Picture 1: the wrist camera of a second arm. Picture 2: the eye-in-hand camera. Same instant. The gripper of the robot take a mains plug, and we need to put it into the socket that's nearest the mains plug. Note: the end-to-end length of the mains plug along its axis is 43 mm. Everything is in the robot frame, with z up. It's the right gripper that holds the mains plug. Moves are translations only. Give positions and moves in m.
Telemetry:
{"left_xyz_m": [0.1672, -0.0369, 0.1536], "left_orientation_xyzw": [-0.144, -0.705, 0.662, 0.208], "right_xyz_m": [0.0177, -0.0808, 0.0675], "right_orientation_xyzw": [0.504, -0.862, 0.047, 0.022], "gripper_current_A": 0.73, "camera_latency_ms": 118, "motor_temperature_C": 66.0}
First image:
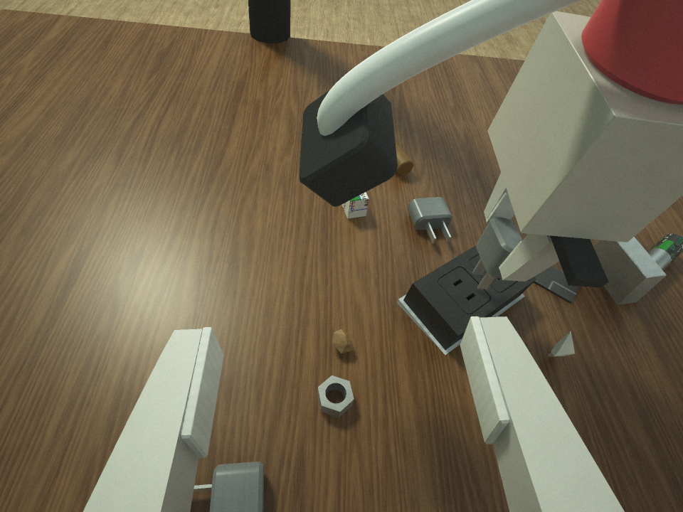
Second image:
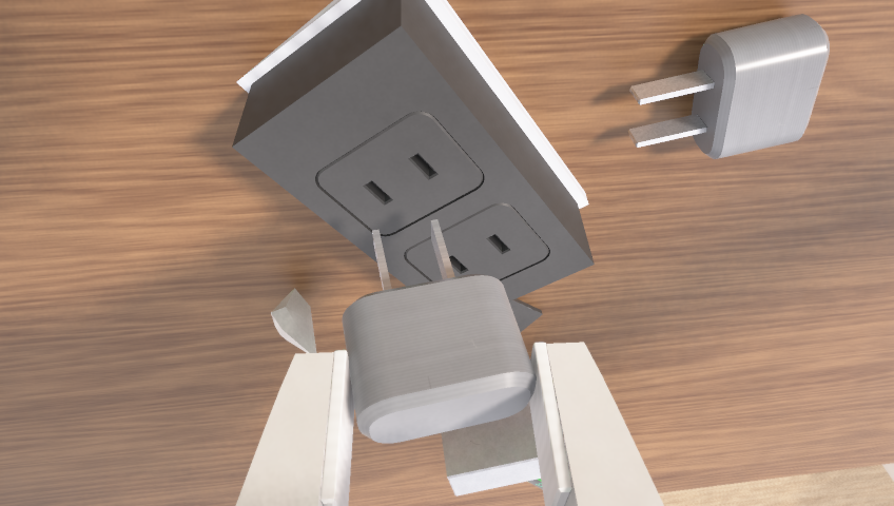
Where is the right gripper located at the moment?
[0.0177, -0.0808, 0.0675]
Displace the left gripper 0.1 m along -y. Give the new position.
[0.1672, -0.1369, 0.1536]
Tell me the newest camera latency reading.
118 ms
